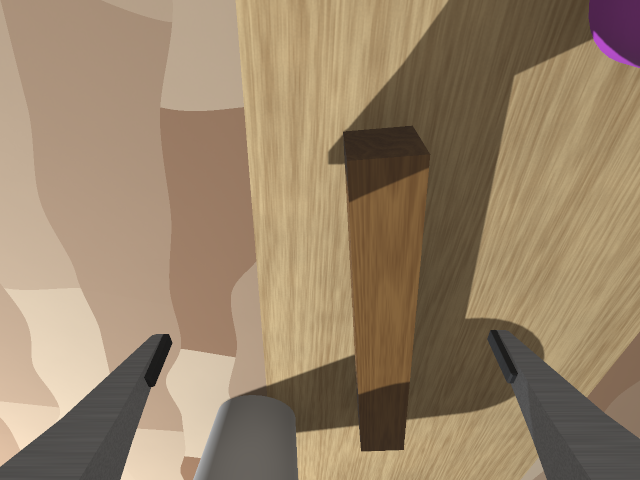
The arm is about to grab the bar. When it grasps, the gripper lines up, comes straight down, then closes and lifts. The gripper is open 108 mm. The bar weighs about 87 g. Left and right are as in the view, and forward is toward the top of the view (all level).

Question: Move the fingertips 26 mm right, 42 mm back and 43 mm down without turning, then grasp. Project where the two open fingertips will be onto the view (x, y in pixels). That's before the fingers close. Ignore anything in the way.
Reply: (271, 325) and (487, 322)

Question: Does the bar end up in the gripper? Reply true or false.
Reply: true
